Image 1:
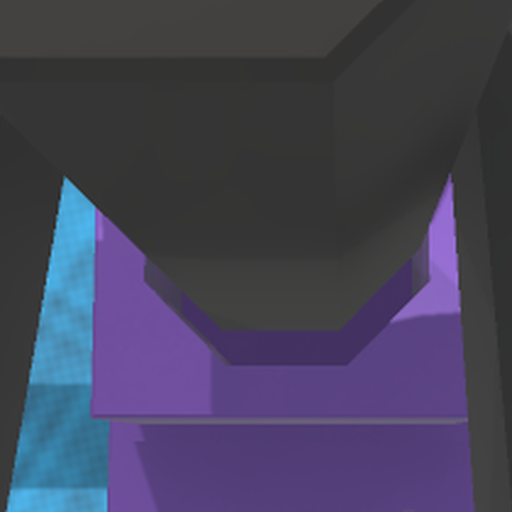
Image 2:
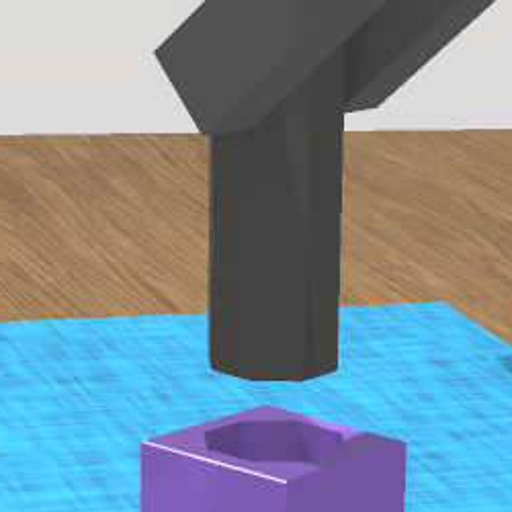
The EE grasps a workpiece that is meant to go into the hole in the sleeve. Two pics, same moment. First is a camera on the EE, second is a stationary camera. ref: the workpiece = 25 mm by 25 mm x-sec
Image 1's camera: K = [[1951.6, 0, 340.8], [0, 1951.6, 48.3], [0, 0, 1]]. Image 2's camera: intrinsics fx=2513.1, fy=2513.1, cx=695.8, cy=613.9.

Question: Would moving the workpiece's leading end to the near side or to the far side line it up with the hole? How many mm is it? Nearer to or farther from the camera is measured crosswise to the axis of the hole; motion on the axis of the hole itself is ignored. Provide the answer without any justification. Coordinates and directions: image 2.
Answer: near side, 0.6 mm

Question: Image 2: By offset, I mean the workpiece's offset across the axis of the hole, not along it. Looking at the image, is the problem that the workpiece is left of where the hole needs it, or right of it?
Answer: It's left of it.

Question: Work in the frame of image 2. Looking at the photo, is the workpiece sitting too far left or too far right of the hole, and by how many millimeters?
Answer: Too far left, 0.9 mm
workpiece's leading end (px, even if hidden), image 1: (281, 191)
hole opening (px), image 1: (287, 222)
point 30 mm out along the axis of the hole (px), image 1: (278, 182)
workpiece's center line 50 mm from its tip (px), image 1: (258, 94)
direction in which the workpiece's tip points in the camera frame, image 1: [0.00, 0.20, 0.98]
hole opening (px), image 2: (275, 440)
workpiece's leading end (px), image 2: (272, 364)
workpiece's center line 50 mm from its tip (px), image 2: (276, 115)
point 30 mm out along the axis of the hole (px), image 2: (277, 296)
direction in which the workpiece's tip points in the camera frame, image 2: [-0.07, 0.93, 0.35]
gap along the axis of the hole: 15.8 mm
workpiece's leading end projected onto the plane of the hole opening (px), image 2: (271, 440)
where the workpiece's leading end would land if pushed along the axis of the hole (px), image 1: (286, 212)
